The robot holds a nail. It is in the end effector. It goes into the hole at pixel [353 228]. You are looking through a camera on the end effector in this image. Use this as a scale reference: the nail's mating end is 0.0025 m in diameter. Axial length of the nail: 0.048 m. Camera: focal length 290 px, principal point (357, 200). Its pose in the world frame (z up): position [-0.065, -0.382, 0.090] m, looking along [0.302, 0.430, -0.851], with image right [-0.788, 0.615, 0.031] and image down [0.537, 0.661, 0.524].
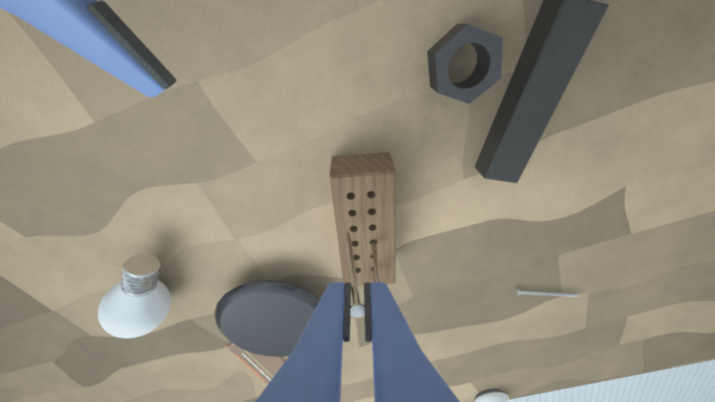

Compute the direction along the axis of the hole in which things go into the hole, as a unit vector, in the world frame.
[0.00, 0.00, -1.00]
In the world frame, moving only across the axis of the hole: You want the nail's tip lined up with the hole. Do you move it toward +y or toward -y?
+y
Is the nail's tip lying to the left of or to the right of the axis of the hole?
left
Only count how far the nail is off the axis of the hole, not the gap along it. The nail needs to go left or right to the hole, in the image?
Right
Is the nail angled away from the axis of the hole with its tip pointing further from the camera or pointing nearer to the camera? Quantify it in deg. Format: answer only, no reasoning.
further, 4.4 degrees
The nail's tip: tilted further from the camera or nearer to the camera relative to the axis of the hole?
further
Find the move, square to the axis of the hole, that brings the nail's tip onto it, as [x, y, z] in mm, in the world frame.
[-1.4, 3.2, 0.0]
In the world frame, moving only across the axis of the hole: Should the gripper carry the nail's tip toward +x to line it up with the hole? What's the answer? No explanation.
no
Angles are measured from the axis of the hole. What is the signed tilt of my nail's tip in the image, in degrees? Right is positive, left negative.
-4.1°
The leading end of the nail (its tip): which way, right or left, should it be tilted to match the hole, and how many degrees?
Right, 4.1°
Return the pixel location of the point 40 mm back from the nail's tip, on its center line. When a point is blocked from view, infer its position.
(355, 292)
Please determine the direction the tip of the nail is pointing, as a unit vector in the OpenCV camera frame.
[-0.10, -0.46, 0.88]
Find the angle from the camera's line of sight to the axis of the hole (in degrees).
37.2 degrees
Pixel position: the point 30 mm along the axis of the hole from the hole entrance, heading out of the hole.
(355, 273)
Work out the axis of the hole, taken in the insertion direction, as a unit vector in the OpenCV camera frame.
[-0.03, -0.52, 0.85]
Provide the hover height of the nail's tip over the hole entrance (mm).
4.2 mm
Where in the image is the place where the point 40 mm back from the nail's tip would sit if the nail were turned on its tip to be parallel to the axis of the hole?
(347, 299)
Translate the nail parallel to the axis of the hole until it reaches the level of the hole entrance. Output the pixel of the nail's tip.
(347, 226)
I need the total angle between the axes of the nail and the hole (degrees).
6.0 degrees
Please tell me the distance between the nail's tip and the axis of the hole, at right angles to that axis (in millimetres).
3.5 mm
